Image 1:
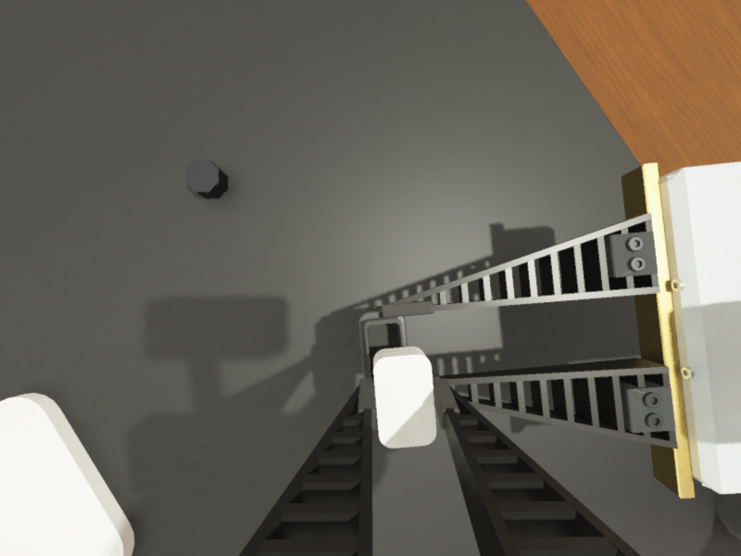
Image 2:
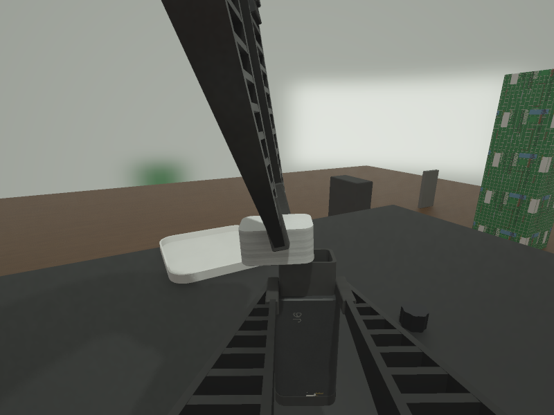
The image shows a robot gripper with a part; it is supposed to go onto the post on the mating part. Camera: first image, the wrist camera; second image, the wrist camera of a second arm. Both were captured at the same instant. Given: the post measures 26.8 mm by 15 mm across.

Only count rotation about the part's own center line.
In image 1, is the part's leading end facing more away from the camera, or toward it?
Away

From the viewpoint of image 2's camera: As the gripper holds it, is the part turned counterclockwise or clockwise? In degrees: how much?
Counterclockwise, 5°

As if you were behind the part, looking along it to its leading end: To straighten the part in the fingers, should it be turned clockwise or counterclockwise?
Clockwise
